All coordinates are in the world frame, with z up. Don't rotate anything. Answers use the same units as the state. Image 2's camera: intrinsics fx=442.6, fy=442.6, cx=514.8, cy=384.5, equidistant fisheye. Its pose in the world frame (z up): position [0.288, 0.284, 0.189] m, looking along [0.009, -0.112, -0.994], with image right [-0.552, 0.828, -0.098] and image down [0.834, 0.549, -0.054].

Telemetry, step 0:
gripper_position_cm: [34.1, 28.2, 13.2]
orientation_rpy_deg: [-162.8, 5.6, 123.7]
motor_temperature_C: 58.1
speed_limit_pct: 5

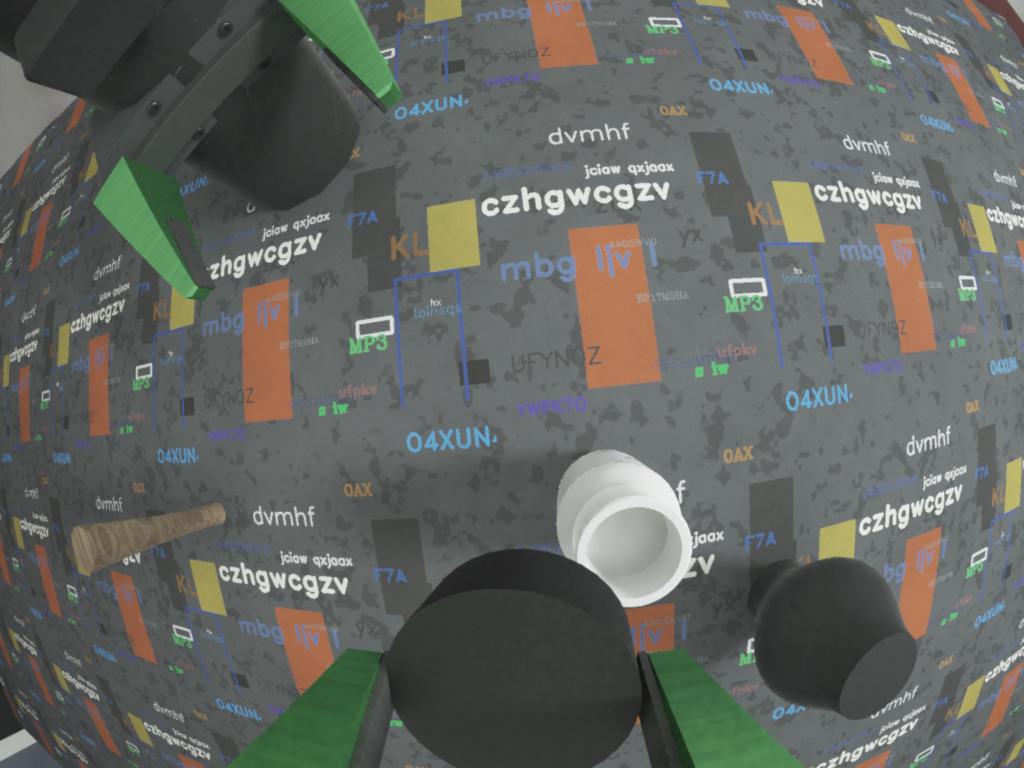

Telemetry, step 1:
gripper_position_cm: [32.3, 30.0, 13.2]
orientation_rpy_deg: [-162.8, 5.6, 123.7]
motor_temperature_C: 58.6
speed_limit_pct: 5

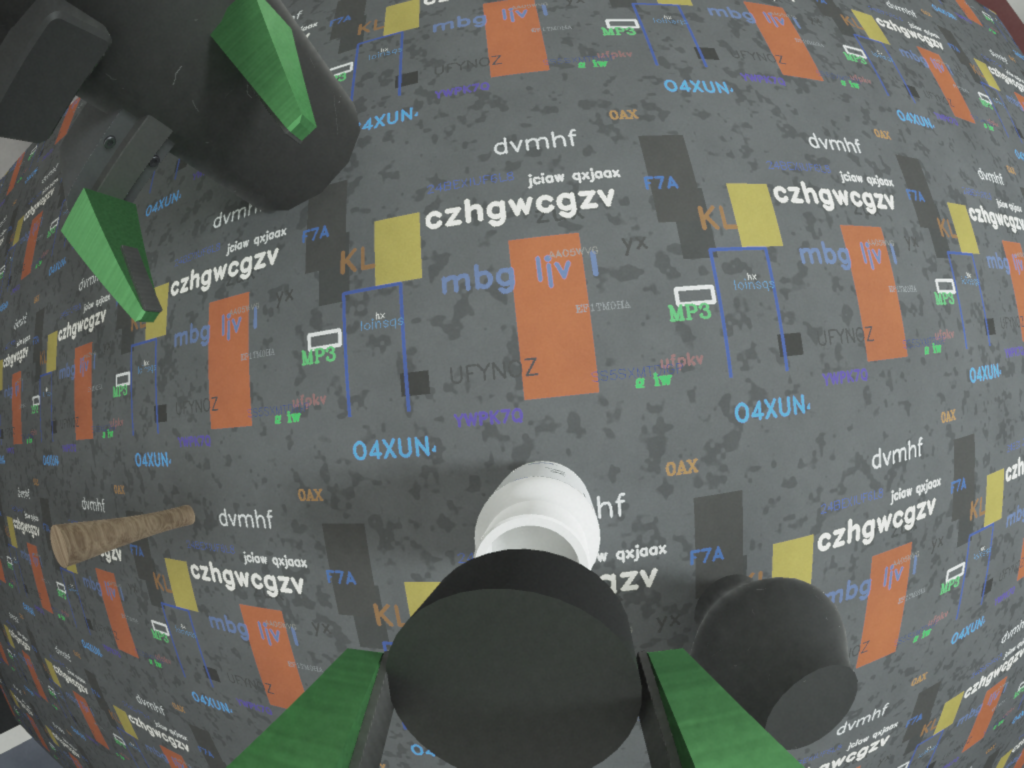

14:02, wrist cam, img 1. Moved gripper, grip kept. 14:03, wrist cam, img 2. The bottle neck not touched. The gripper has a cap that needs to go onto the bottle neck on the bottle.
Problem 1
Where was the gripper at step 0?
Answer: [34.1, 28.2, 13.2]
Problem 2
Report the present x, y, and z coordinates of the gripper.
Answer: [32.3, 30.0, 13.2]
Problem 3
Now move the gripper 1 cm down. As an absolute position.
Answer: [32.3, 30.0, 12.2]
